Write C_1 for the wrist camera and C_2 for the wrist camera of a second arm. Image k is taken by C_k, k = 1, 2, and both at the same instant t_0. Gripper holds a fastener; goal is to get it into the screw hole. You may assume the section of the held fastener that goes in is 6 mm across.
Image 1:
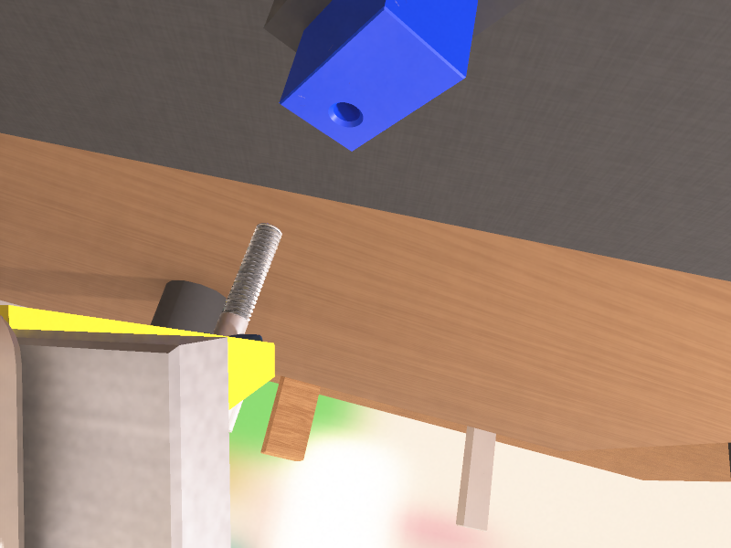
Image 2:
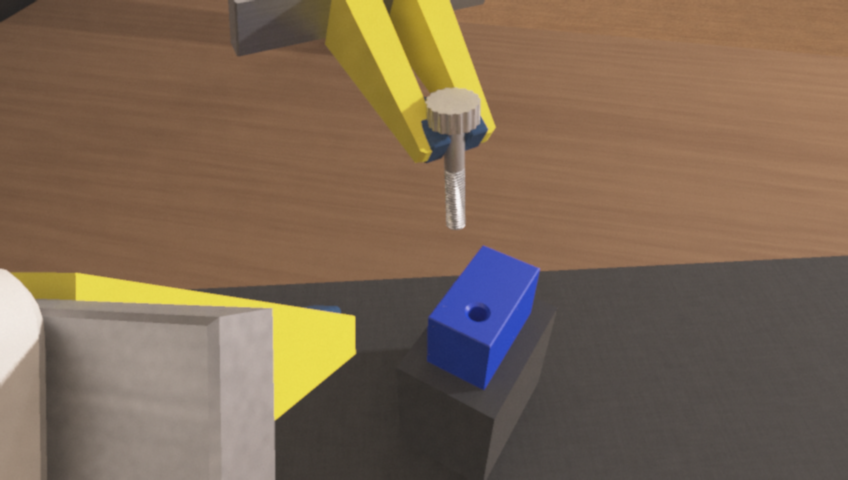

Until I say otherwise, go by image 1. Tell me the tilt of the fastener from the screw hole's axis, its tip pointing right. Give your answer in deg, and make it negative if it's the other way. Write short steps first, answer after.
Tip at x=269, y=230
20 mm back along its center line: x=237, y=311
If it were straight, that would be at x=243, y=313
The difference has a component of 6.4 px left
At about 4.99 px/mm, that's 6.4 / 4.99 = 1.3 mm
Its rear end leans asin(1.3 / 20) = 4° that way, so its tip points right
So: 4

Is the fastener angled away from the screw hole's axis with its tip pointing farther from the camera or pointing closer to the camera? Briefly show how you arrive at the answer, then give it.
If it were straight, the fastener would be seen about 64° from end-on
It's seen about 63° from end-on
Its rear end leans 64 - 63 = 1° closer to the camera, so its tip points farther from the camera
So: farther

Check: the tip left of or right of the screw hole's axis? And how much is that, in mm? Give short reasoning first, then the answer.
Tip at x=269, y=230, screw hole at x=345, y=115
Gap along the axis ≈ 38.8 mm
Pushed straight in, it lands at x=310, y=96
Its miss has a component of 38.7 px left
Scale that way ≈ 4.0 px/mm
Offset = 38.7 / 4.0 = 9.7 mm
So: left, 9.7 mm

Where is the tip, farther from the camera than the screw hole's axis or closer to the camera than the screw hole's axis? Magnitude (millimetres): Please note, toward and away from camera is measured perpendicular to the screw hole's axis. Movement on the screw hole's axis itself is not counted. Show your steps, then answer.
Image 1: tip at x=269, y=230, screw hole at x=345, y=115
Image 2: tip at x=455, y=224, screw hole at x=477, y=312
Let g be the gap along the axis, d the offset away from image 1's camera, and s the offset to the right in image 1
s ≈ -9.7 mm
In image 1 it looks 28.0 mm out along the axis: 0.77 g + 0.64 d + 0.03 s = 28.0
In image 2 it looks 26.1 mm out along the axis: 0.63 g - 0.78 d + 0.03 s = 26.1
Solving: g = 38.8 mm, d = -2.5 mm
So: closer, 2.5 mm
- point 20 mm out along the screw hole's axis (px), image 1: x=328, y=179
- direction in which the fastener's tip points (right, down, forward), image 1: [0.25, -0.86, 0.44]
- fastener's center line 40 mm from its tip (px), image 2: x=453, y=109
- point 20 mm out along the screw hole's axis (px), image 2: x=482, y=273
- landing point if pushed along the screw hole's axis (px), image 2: x=451, y=304

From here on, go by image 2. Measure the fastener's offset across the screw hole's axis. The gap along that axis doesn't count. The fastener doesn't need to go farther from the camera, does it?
No, it doesn't.

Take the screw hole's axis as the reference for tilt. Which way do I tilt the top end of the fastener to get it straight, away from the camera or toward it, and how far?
Toward the camera, 2 degrees

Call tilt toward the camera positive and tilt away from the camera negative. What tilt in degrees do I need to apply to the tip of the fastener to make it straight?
-2°

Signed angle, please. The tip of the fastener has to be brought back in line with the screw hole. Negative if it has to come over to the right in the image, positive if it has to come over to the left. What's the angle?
4°

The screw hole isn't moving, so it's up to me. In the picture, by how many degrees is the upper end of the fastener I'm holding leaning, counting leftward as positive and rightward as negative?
4°
